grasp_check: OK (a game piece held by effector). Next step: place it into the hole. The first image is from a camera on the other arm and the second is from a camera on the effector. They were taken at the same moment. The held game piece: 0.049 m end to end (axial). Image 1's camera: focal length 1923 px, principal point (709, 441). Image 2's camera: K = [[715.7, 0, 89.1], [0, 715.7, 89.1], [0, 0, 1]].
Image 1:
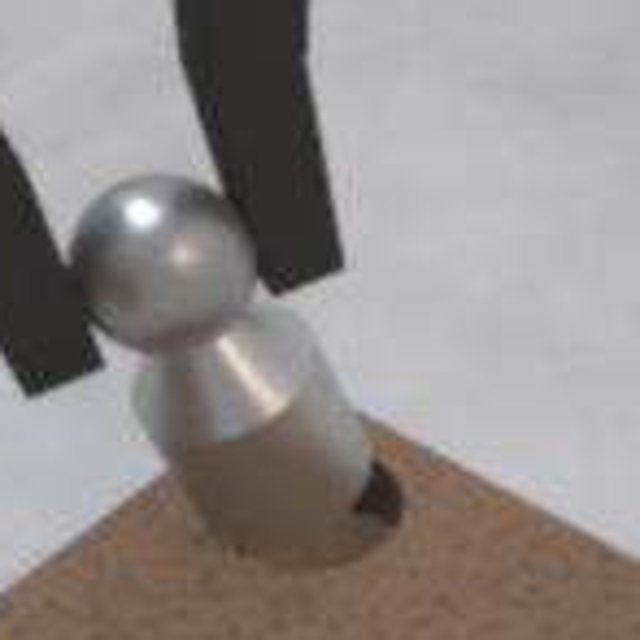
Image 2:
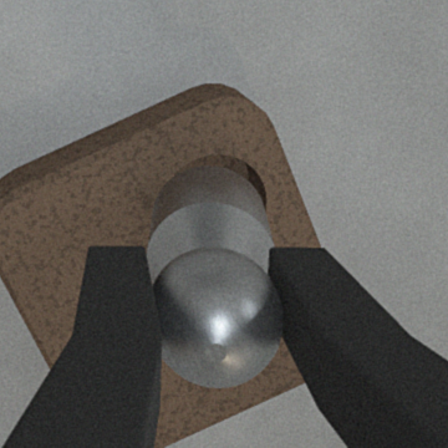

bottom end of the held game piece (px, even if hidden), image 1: (285, 479)
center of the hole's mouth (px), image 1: (314, 507)
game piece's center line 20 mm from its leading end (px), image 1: (227, 376)
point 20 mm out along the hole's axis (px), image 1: (296, 395)
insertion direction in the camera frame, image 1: [-0.03, 0.73, 0.69]
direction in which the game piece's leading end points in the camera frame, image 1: [0.19, 0.64, 0.75]
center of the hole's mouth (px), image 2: (214, 206)
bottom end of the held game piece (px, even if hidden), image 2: (208, 218)
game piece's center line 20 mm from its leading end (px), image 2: (210, 260)
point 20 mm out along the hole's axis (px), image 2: (242, 247)
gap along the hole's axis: 7 mm
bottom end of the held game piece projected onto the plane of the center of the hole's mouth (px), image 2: (200, 205)
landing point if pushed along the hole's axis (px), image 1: (291, 515)
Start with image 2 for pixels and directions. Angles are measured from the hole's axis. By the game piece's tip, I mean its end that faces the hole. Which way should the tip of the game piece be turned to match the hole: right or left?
Left
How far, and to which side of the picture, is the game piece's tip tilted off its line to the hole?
14.0° to the right
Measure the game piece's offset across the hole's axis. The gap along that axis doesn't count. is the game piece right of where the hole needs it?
no
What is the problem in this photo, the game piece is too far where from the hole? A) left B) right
A
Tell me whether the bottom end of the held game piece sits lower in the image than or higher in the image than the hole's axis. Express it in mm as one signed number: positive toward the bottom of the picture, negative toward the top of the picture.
0
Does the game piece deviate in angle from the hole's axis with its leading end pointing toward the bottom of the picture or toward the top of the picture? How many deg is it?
1.4° down
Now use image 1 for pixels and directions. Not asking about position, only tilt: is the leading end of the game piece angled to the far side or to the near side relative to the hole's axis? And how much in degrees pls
2.6° to the far side
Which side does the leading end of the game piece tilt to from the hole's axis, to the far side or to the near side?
far side
